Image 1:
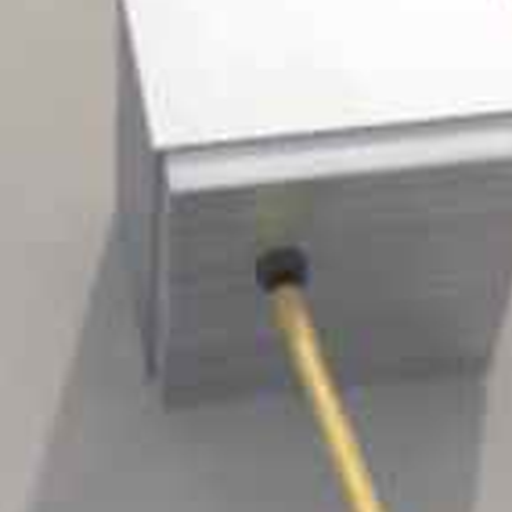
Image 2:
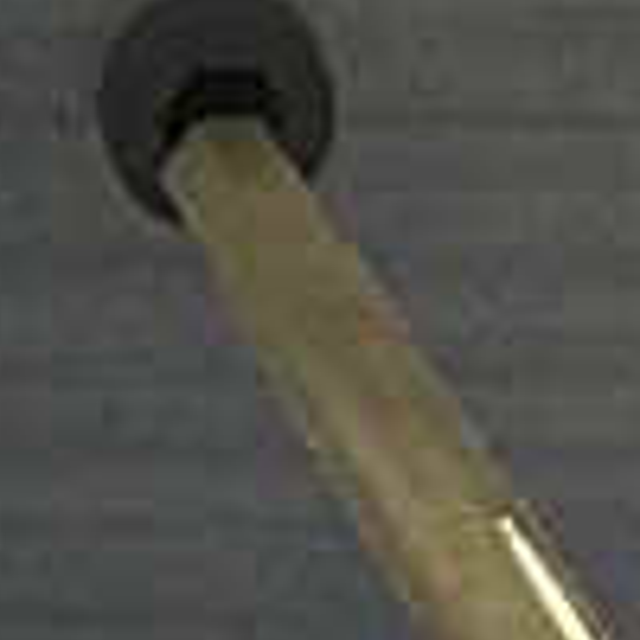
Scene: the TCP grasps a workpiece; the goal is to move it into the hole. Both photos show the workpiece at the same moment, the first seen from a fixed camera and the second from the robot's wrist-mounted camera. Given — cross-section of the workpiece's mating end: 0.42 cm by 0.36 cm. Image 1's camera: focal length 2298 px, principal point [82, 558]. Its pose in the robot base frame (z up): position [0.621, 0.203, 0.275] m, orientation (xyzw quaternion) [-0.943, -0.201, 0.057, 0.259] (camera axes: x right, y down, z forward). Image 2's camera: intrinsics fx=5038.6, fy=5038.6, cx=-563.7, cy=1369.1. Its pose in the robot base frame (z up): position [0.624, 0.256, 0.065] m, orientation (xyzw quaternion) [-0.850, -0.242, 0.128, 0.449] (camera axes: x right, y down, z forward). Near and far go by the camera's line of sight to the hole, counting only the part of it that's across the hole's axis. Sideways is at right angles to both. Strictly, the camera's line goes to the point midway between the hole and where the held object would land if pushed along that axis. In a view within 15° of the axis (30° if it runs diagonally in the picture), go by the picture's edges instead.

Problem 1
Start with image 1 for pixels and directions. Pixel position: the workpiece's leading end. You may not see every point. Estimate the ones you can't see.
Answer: [284, 292]
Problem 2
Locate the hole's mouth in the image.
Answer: [283, 278]
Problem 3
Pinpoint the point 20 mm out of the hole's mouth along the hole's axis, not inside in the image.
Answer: [308, 389]
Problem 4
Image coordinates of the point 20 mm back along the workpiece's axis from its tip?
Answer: [325, 402]
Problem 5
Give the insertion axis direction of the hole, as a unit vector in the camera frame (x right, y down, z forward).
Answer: [-0.13, -0.85, 0.51]
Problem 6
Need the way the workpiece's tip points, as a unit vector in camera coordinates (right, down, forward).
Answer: [-0.25, -0.84, 0.48]
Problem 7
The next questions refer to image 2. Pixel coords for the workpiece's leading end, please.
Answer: [220, 169]
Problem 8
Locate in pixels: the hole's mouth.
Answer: [222, 122]
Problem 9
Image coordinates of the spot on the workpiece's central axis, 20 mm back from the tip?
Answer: [386, 430]
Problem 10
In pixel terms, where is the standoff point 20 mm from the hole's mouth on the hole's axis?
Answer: [309, 366]
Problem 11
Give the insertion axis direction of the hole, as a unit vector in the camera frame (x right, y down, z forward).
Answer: [0.00, -0.56, 0.83]
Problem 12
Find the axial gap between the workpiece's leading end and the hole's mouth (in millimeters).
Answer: 2
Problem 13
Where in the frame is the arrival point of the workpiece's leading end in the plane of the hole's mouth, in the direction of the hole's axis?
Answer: [213, 149]
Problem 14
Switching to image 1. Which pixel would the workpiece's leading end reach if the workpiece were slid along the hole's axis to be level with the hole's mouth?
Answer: [281, 282]
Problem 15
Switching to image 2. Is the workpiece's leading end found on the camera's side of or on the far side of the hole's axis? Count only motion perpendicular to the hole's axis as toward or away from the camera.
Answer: Far side
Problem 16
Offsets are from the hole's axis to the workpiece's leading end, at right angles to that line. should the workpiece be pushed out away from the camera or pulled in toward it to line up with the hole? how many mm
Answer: pulled in toward the camera, 1 mm
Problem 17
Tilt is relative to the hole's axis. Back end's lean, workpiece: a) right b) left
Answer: a
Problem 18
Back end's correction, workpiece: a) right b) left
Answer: b
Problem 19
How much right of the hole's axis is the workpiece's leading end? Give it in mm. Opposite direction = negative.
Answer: -1
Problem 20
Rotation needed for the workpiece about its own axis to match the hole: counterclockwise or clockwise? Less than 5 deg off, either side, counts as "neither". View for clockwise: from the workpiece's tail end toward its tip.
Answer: neither
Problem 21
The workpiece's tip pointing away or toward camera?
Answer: toward
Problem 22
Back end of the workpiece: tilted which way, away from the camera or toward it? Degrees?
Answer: Away from the camera, 4°
